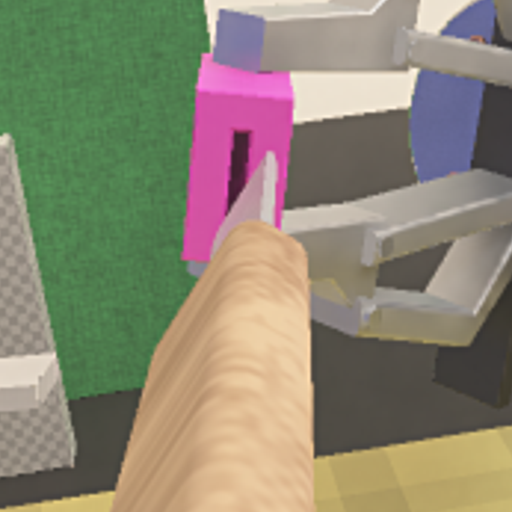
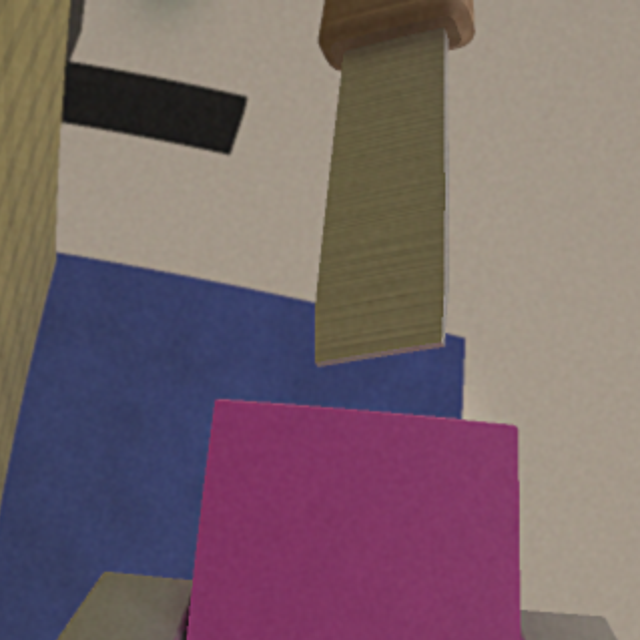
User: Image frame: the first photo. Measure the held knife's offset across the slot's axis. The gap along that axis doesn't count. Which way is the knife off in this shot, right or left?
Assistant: It's off to the right.
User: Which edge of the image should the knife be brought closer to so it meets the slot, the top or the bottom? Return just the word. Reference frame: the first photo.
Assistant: bottom
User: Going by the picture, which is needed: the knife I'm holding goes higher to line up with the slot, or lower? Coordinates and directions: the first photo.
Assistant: lower
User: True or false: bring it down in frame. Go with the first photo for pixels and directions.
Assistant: True
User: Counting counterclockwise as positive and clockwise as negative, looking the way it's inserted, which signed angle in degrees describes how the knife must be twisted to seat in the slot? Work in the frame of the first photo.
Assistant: 26°
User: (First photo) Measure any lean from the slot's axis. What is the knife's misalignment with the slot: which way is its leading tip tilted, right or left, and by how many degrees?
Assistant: Right, 2 degrees
